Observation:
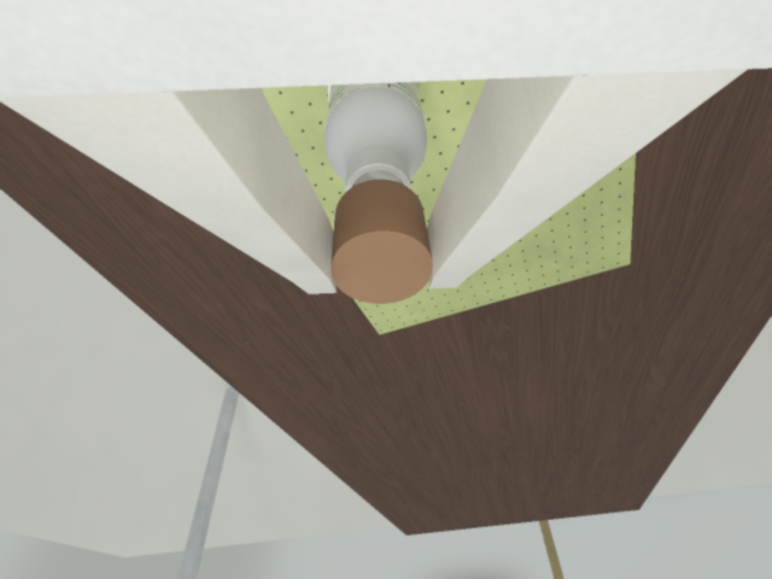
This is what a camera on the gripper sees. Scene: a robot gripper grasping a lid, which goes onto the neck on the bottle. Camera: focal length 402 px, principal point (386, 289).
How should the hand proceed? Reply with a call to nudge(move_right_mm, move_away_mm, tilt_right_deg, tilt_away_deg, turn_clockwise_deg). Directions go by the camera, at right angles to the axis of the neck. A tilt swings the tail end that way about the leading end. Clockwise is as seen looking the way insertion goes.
nudge(0.0, 0.2, 0, 0, 0)

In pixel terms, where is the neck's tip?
(378, 194)

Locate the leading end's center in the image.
(379, 217)

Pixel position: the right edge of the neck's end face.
(410, 193)

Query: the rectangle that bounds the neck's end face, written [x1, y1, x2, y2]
[346, 165, 410, 220]

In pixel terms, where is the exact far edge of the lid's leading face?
(381, 250)

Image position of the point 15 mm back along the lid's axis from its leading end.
(380, 246)

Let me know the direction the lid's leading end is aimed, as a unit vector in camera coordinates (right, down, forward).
[-0.04, -0.73, 0.68]

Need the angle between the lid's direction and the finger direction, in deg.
61°

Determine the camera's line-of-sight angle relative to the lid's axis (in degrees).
37°

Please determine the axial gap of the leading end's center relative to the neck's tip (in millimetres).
14.3 mm

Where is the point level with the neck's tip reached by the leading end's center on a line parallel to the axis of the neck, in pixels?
(378, 194)

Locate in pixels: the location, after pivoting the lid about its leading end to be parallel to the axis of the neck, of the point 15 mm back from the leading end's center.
(380, 246)

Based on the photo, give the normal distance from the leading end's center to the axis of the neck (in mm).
0.2 mm
